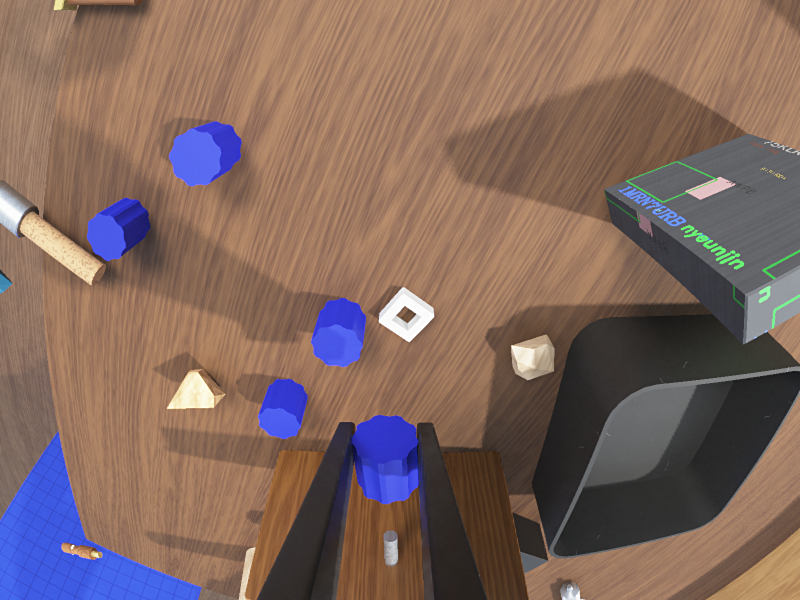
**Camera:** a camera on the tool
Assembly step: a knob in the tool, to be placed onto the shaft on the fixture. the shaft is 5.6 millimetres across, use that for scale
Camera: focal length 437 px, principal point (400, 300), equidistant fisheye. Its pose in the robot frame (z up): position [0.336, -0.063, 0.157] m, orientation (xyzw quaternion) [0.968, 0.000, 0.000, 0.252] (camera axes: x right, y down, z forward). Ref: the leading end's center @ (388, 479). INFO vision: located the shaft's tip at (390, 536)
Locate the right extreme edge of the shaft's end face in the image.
(397, 535)

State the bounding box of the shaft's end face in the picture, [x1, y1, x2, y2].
[383, 530, 397, 542]

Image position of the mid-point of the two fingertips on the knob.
(386, 435)

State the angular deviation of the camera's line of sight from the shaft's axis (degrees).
29.9

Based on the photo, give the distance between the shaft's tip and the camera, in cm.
18.2 cm

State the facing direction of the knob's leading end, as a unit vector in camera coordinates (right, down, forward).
[0.04, 0.87, 0.49]

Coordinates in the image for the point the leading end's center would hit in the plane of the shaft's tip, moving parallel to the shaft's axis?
(390, 539)

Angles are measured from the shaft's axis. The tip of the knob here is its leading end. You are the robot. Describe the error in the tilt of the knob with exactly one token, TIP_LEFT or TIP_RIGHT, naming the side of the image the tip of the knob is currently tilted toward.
TIP_RIGHT

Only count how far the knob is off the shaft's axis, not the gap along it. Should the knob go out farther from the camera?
Yes

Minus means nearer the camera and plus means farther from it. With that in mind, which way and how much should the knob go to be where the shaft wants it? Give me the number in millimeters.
+1 mm

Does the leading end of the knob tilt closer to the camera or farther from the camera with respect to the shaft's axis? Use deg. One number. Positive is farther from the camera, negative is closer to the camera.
0.1

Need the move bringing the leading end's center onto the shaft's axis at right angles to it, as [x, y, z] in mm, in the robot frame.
[0.0, 0.0, -1.5]

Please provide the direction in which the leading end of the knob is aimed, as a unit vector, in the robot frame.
[0.04, -1.00, 0.00]

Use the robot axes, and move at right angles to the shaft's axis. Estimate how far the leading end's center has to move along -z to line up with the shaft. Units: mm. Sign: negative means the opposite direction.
1
